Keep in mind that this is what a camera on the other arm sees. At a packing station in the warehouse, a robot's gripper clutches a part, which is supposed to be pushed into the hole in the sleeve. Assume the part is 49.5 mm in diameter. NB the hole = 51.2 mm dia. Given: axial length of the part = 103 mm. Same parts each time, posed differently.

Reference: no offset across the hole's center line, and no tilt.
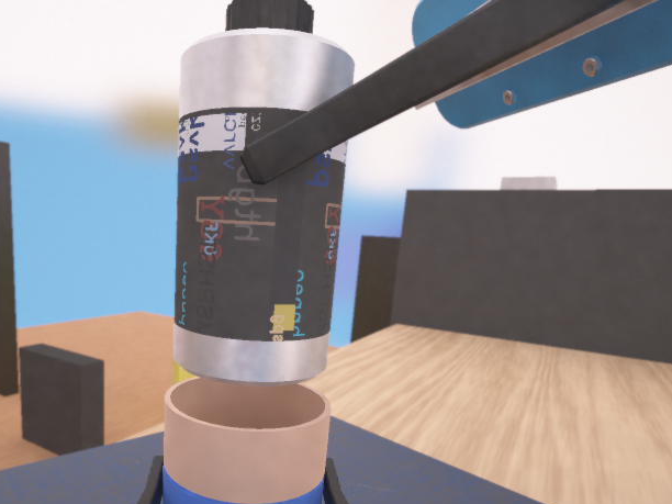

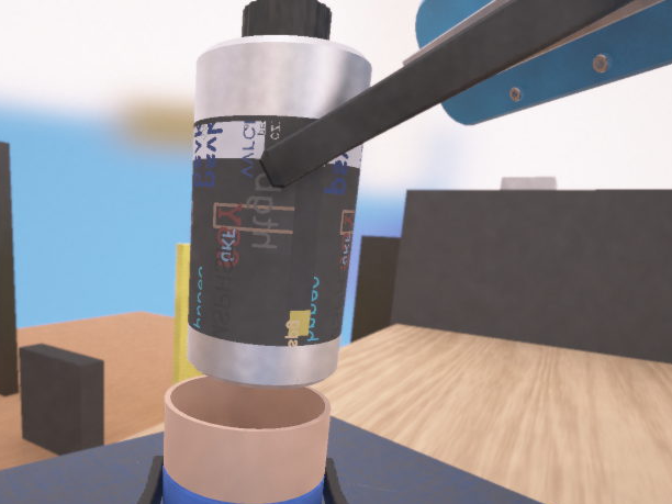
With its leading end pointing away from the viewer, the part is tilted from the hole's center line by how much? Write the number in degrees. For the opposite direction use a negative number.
3

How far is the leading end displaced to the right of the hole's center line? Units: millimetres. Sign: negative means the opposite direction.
3.8
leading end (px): (261, 363)
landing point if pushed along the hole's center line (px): (259, 395)

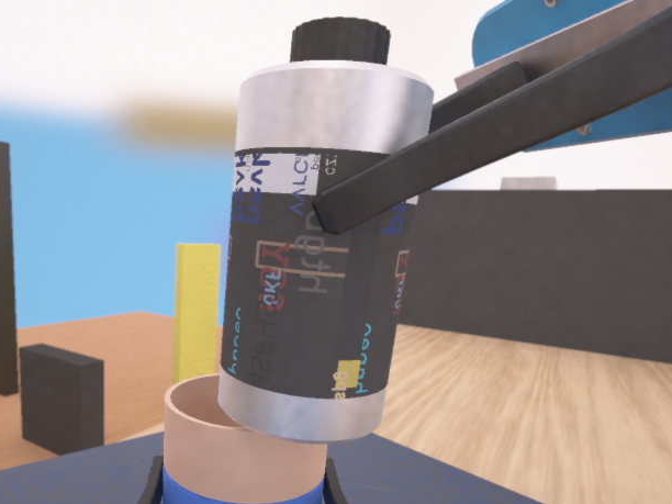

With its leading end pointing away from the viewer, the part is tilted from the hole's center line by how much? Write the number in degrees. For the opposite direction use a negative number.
2

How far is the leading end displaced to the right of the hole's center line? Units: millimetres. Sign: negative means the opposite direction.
16.2
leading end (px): (297, 409)
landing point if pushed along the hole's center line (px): (297, 413)

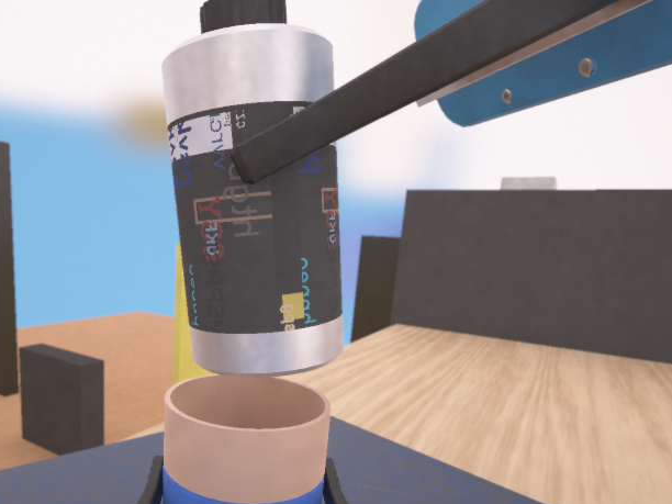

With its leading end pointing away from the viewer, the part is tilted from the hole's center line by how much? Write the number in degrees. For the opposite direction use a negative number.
1

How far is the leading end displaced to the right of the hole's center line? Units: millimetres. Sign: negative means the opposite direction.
5.7
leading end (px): (267, 355)
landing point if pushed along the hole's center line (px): (264, 395)

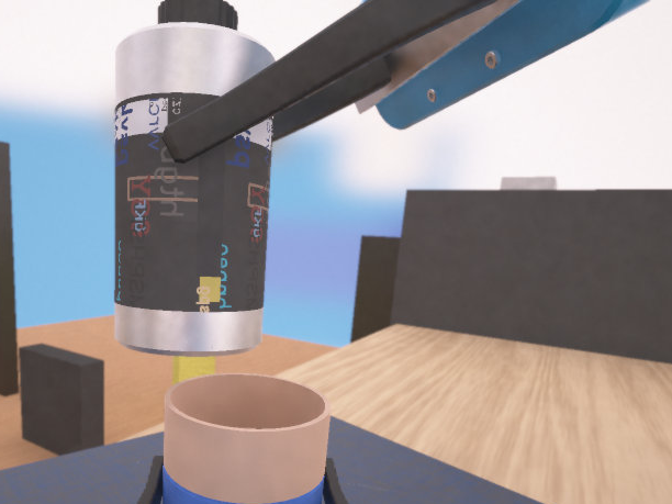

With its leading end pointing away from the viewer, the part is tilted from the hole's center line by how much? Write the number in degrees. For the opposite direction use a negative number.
-3

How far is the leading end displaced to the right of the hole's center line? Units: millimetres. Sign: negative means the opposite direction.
-20.6
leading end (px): (188, 342)
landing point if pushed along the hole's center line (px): (187, 386)

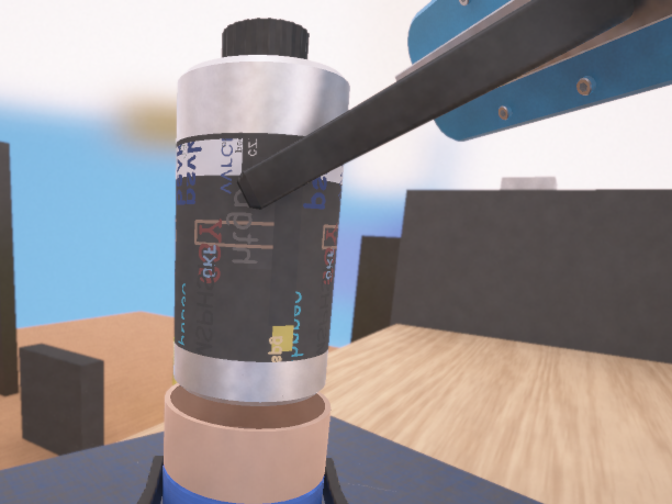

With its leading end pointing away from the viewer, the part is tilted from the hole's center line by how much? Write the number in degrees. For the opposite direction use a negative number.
0

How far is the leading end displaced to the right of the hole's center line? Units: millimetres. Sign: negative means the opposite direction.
0.2
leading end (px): (249, 381)
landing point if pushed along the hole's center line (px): (248, 397)

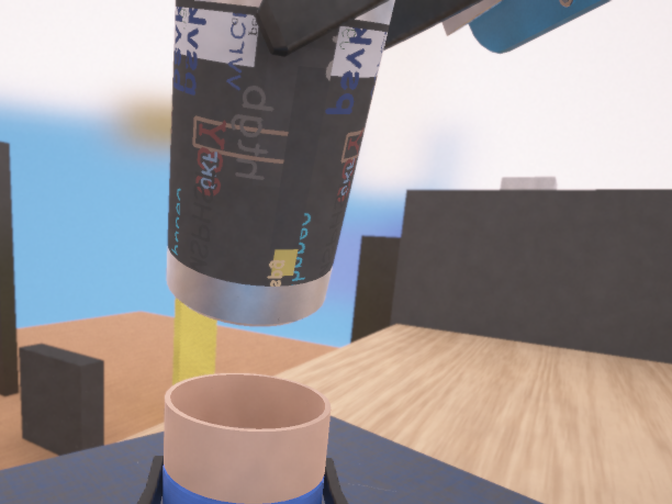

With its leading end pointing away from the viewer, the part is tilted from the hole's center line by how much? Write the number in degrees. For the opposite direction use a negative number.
20

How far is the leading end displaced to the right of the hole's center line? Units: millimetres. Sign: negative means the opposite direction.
-2.6
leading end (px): (245, 288)
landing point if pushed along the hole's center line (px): (239, 398)

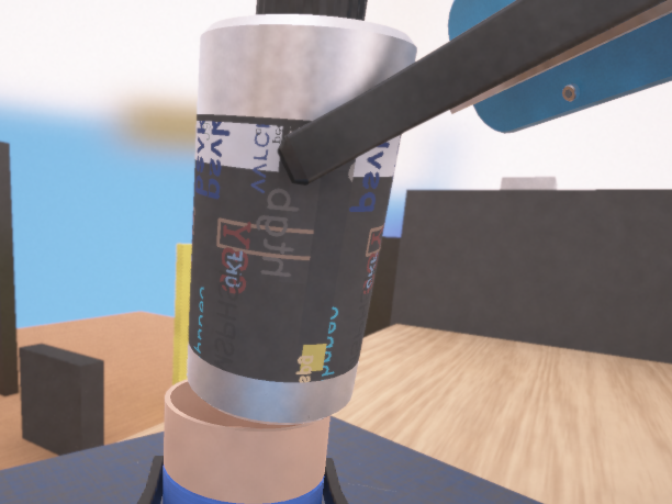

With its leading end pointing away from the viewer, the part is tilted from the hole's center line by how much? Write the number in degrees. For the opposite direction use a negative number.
10

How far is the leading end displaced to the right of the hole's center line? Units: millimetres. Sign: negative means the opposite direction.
6.4
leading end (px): (268, 382)
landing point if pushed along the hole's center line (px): (266, 412)
